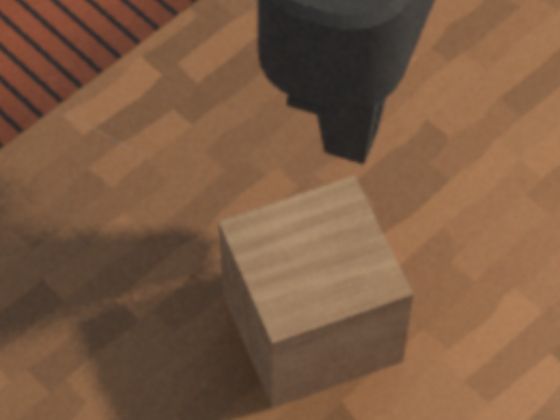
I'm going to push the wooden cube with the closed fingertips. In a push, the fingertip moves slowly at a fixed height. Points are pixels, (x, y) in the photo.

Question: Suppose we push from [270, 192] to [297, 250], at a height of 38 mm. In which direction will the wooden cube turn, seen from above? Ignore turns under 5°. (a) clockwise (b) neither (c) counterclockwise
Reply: b
